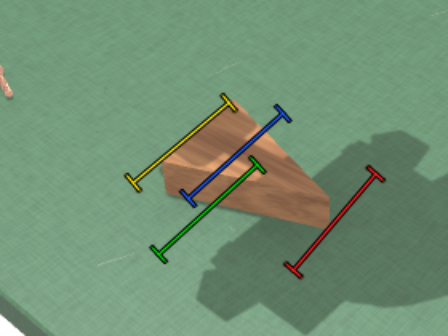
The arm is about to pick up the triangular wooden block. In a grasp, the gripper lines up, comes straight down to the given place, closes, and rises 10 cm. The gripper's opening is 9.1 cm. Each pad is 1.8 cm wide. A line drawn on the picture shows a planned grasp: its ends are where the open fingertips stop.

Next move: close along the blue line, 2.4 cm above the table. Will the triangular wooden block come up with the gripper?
Yes
